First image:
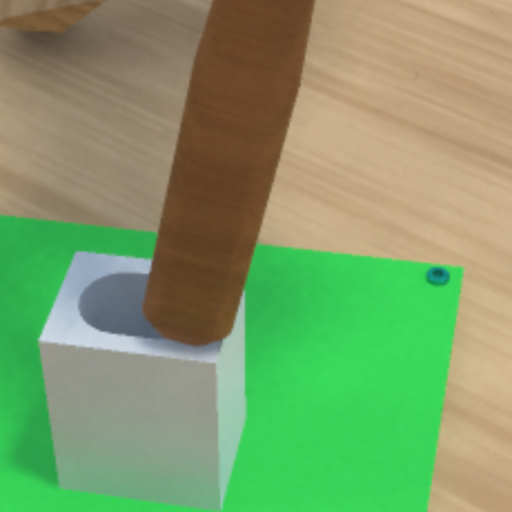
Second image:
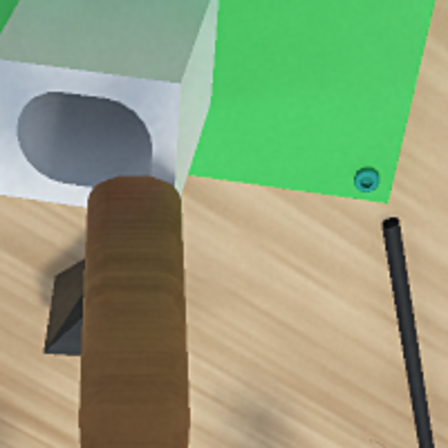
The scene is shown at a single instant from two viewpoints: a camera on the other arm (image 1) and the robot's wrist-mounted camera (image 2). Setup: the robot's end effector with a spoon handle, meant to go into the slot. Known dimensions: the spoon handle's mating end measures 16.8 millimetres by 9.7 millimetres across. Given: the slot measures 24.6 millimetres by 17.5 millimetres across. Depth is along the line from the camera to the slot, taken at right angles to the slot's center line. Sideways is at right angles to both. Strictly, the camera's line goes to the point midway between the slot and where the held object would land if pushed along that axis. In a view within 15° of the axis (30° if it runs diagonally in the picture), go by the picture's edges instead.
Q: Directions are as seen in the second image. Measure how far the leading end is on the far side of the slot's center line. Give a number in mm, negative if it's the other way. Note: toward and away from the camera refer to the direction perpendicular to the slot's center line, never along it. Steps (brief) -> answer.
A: The second image: leading end at [134, 190], slot at [84, 142]
The first image: leading end at [184, 331], slot at [143, 304]
Let g be the gap along the axis, d the offset away from the second image's camera, and s the offset to the right in the second image
s ≈ 11.3 mm
In the second image it looks 3.3 mm out along the axis: 0.57 g + 0.82 d - 0.04 s = 3.3
In the first image it looks -5.4 mm out along the axis: 0.75 g - 0.54 d - 0.38 s = -5.4
Solving: g = 1.2 mm, d = 3.7 mm
Final answer: 3.7

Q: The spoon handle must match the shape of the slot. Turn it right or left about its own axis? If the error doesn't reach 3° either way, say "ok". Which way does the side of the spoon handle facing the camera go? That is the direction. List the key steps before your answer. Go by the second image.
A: Across its leading end, its midline runs from [106, 190] to [162, 190]
Matched to the slot, that would run from [106, 189] to [161, 190]
So it's rolled about 1° left
Final answer: ok

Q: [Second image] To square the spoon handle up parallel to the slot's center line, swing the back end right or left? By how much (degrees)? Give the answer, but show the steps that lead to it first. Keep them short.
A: Leading end at [134, 190]
50 mm back along its center line: [134, 385]
If it were straight, that would be at [66, 377]
The difference has a component of 65.6 px right
At about 6.51 px/mm, that's 65.6 / 6.51 = 10.1 mm
Its back end leans asin(10.1 / 50) = 12° that way, so its leading end points left
Final answer: 12° left
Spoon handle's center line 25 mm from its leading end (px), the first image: [208, 230]
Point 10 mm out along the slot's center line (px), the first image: [140, 263]
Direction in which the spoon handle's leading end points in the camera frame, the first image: [-0.16, 0.64, 0.75]
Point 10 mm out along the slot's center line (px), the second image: [70, 174]
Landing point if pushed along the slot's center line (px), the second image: [135, 186]
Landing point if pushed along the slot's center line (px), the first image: [184, 336]

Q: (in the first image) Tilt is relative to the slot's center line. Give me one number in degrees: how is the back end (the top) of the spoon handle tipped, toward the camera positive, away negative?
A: +4°

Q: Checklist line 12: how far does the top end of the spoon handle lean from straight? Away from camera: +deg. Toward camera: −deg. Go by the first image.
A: -4°
